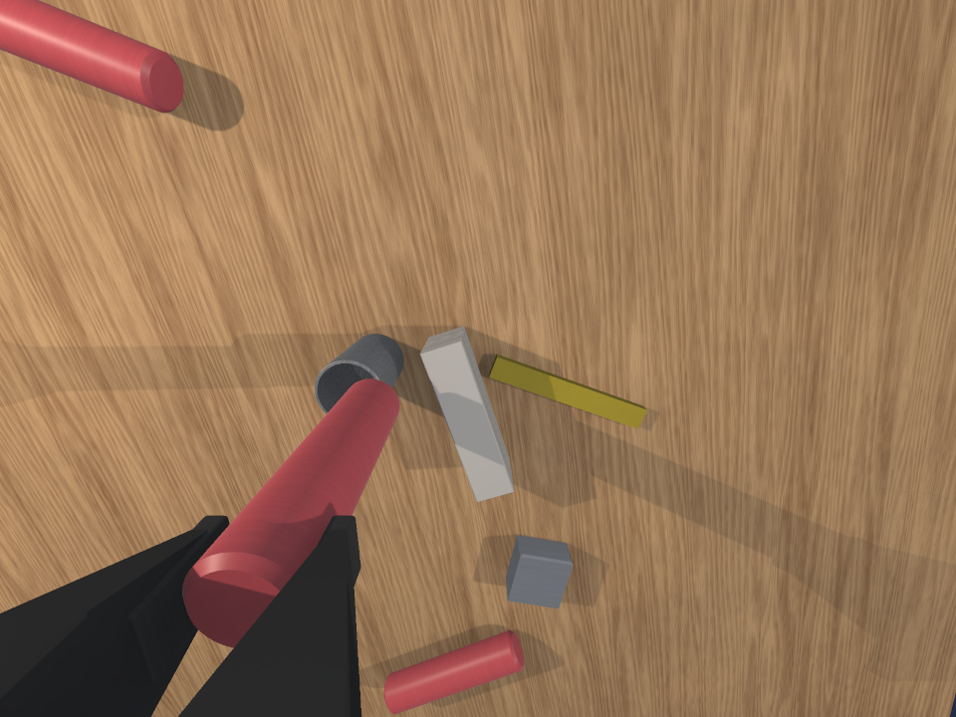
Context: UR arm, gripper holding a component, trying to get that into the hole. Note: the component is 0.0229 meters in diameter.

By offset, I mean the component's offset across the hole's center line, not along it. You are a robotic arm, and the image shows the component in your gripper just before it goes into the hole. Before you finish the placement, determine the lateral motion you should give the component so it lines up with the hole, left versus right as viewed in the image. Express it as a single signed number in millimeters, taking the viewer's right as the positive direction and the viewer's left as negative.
-10.8 mm

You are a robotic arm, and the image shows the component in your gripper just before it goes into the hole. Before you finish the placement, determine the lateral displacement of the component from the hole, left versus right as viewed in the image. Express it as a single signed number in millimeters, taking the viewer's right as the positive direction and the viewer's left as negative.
+10.8 mm

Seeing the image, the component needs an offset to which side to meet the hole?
The left

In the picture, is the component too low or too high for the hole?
It's too low in the picture.

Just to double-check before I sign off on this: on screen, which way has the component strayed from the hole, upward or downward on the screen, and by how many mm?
Downward, 3.4 mm

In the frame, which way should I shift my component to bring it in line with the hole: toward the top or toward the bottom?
top
